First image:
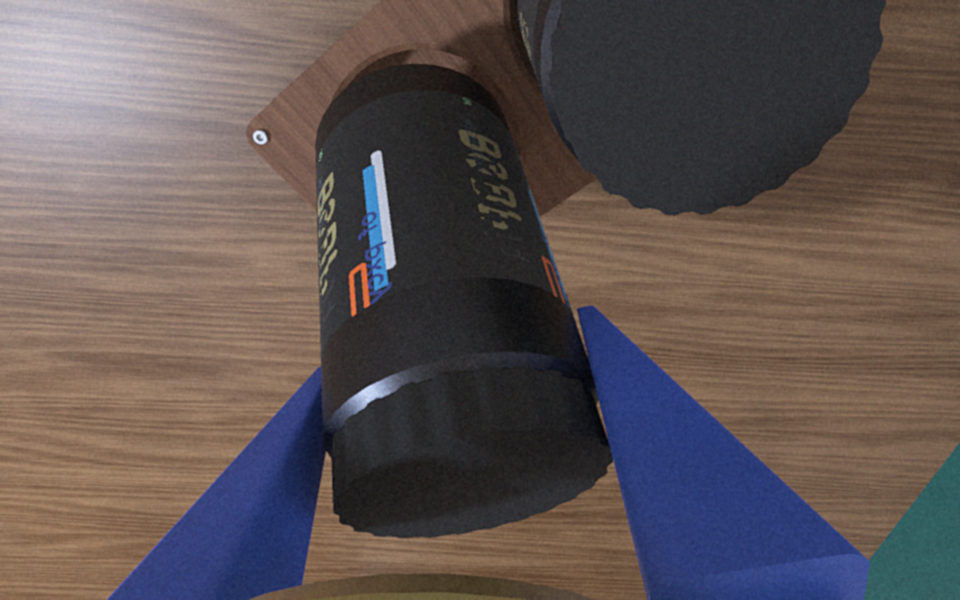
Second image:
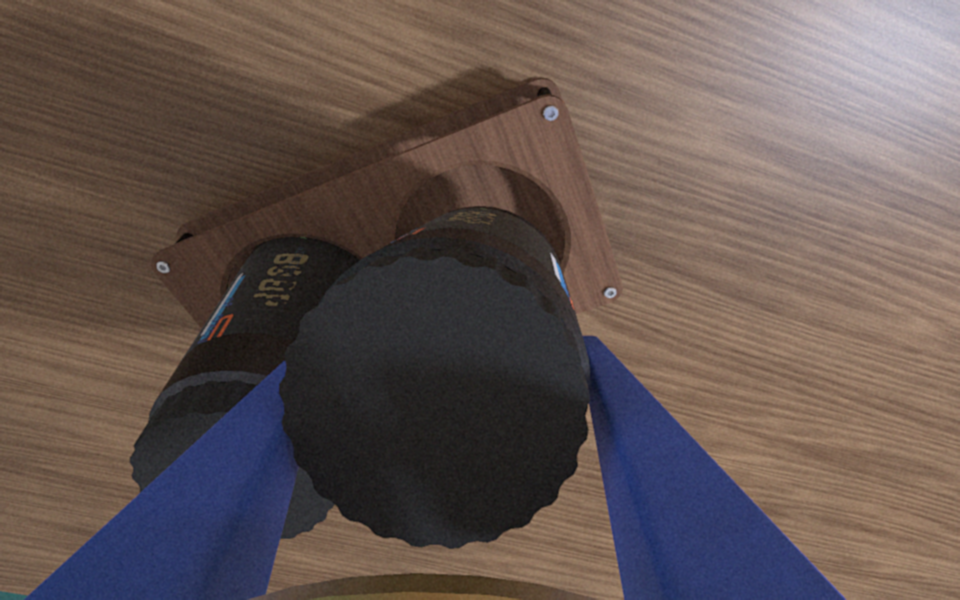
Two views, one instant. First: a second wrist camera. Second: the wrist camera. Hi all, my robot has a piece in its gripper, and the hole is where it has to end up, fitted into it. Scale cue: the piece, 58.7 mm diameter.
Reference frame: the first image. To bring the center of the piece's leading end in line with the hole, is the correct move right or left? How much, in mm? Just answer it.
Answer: 3.9 mm right
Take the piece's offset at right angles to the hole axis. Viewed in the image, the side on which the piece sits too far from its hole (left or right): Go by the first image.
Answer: Left
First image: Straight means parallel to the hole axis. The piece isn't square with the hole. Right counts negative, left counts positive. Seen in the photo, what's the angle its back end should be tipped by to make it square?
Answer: 15°
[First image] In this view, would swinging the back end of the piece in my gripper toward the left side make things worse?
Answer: No
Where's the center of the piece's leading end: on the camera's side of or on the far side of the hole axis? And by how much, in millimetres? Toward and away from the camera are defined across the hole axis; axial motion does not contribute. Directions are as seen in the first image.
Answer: 6.0 mm to the camera's side
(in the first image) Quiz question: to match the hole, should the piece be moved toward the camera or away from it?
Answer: Away from it
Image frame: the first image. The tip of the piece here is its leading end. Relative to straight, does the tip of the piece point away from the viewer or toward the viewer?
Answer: toward
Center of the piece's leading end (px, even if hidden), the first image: [414, 148]
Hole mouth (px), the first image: [426, 151]
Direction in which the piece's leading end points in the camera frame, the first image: [-0.19, -0.79, 0.58]
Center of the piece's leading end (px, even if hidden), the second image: [480, 288]
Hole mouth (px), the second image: [480, 248]
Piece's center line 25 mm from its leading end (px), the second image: [474, 304]
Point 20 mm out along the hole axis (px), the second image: [480, 276]
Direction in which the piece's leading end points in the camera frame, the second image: [0.08, -0.23, 0.97]
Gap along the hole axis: 16.8 mm
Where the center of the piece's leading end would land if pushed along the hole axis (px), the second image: [480, 264]
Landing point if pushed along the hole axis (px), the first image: [418, 131]
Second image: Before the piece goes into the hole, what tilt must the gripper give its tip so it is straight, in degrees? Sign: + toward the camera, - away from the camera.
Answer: +21°
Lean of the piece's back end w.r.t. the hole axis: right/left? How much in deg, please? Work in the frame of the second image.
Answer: 5 degrees left
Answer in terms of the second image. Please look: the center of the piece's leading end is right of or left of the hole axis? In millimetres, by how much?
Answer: 0.2 mm right
